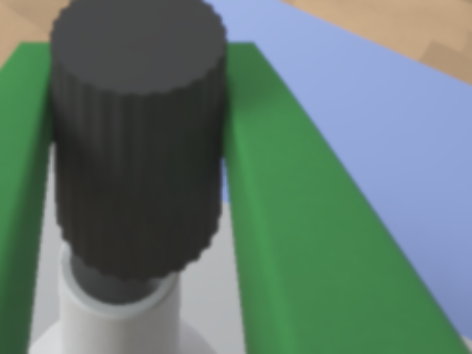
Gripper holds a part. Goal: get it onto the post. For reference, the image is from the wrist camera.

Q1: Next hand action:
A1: Move the part 2.4 mm left. Then guide it straight on.
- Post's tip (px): (120, 257)
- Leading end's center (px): (138, 202)
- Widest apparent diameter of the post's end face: 122 px
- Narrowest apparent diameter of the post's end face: 111 px
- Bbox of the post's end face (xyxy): [58, 205, 180, 317]
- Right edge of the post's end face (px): (180, 256)
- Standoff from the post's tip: 8.1 mm
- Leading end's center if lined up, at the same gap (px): (119, 205)
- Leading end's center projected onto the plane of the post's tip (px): (138, 254)
